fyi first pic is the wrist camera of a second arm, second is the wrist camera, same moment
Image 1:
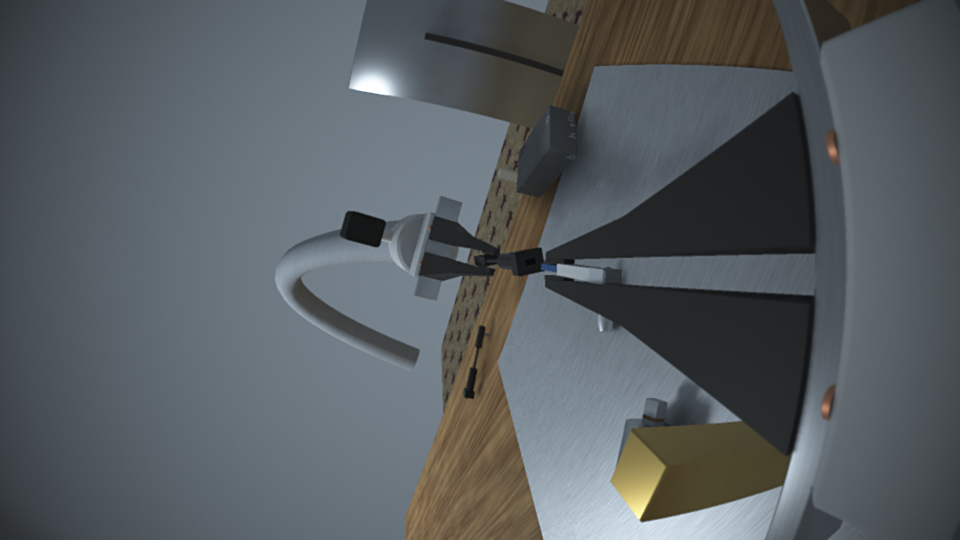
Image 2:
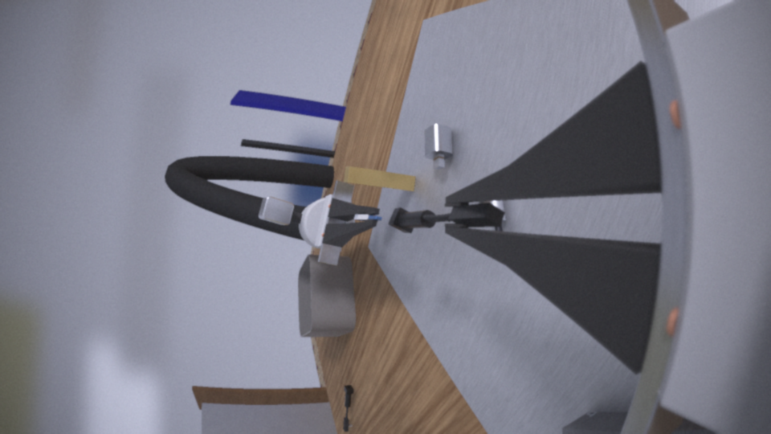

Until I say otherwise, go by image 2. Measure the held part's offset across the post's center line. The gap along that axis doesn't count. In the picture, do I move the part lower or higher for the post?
Move it higher in the picture.

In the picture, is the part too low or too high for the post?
It's too low in the picture.

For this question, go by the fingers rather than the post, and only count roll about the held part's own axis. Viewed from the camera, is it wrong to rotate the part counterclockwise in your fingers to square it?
No

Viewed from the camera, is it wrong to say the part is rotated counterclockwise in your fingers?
Yes

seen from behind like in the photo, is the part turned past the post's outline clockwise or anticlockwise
clockwise

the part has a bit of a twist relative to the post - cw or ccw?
cw

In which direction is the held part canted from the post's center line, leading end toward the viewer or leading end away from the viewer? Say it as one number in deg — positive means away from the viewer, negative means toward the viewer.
1

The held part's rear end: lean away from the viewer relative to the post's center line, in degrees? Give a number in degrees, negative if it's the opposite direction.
-1

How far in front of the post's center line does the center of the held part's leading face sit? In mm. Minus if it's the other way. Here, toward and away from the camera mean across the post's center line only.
-3.9

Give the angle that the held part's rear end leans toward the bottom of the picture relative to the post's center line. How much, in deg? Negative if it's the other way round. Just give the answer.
-2
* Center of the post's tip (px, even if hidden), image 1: (546, 266)
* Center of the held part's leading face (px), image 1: (530, 261)
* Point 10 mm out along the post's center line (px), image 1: (537, 265)
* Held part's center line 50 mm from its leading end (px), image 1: (500, 260)
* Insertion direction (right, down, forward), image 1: [0.22, 0.06, -0.97]
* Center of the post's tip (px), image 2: (379, 218)
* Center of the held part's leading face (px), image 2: (400, 220)
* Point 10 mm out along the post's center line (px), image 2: (383, 218)
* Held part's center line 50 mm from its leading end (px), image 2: (438, 218)
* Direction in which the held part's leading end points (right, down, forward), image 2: [-0.36, 0.04, 0.93]
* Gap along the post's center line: 30.2 mm
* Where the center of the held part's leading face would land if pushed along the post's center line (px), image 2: (383, 220)
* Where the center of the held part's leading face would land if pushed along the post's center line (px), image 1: (555, 265)
